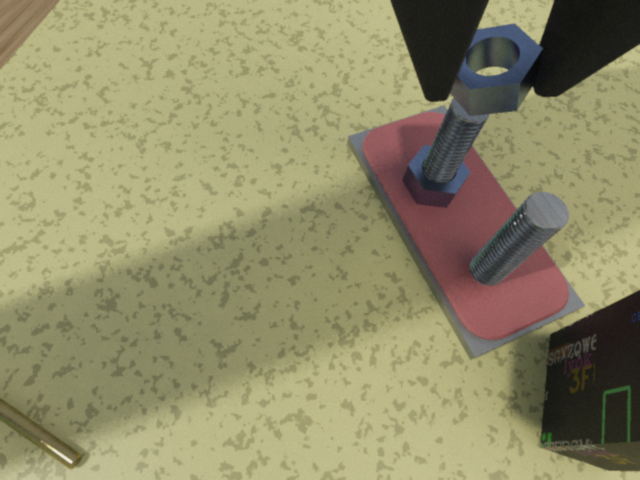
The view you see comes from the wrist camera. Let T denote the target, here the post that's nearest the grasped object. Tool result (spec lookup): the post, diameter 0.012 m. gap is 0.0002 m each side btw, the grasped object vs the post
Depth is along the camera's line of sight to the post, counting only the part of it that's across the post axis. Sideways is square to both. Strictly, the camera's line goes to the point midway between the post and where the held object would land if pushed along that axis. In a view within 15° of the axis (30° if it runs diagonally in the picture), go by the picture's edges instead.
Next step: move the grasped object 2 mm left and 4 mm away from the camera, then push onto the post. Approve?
Not yet. Swing the grasped object's upper end 18 deg right and 10 deg away from the camera, pivoting on its leading end. Then make that move, and guide it straight on.

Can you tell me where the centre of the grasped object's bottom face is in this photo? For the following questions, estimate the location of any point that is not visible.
[491, 85]

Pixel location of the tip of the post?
[471, 106]

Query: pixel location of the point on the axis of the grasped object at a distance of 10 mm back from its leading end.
[492, 56]

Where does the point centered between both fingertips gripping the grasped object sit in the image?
[488, 86]

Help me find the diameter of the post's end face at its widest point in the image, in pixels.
40 px

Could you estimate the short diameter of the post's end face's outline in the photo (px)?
29 px

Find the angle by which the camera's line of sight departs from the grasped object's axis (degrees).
42 deg

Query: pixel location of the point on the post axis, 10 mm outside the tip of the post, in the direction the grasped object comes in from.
[484, 80]

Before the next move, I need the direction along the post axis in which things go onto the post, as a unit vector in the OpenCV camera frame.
[-0.05, 0.44, 0.90]

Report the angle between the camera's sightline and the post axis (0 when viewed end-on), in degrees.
47 deg

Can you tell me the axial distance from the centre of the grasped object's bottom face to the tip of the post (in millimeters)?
13 mm

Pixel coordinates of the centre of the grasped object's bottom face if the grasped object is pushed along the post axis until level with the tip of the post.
[473, 118]

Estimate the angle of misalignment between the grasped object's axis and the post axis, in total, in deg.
20 deg
